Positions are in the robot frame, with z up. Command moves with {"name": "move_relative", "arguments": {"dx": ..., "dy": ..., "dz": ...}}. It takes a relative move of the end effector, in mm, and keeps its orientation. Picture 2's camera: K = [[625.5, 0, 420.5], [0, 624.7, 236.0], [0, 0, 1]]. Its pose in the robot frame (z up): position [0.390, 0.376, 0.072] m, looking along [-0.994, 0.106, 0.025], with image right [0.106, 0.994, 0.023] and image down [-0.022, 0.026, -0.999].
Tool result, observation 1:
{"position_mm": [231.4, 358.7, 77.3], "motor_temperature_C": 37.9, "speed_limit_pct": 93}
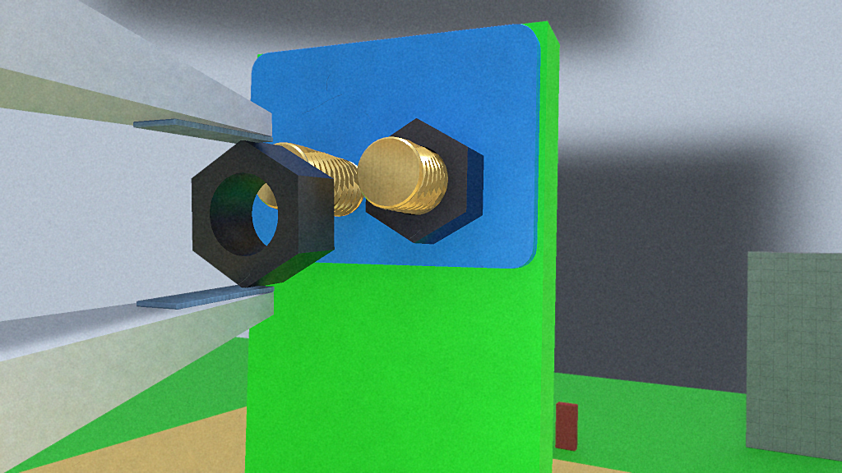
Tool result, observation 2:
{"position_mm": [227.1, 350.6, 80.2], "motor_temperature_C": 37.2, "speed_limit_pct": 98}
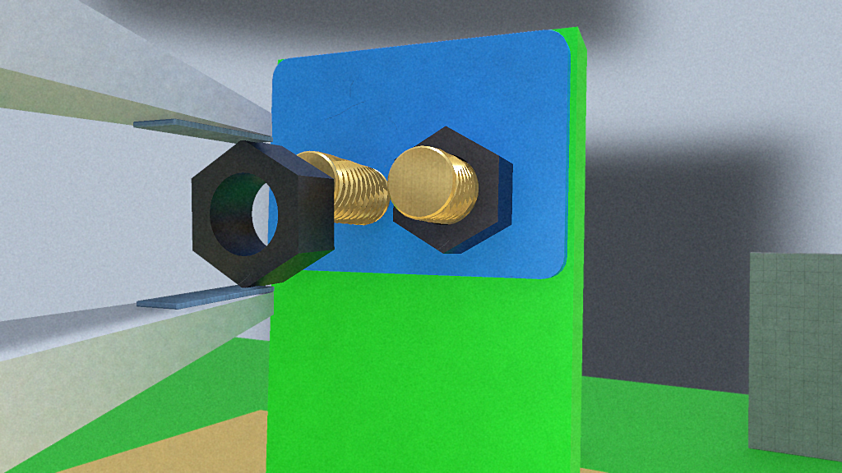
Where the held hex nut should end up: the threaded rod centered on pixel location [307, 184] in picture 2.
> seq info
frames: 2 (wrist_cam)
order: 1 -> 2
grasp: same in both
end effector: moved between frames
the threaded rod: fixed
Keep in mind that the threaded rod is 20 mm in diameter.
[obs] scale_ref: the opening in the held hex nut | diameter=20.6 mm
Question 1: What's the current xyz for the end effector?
[227.1, 350.6, 80.2]
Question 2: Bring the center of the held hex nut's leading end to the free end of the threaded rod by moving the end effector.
{"name": "move_relative", "arguments": {"dx": -5.1, "dy": 5.8, "dz": 8.9}}
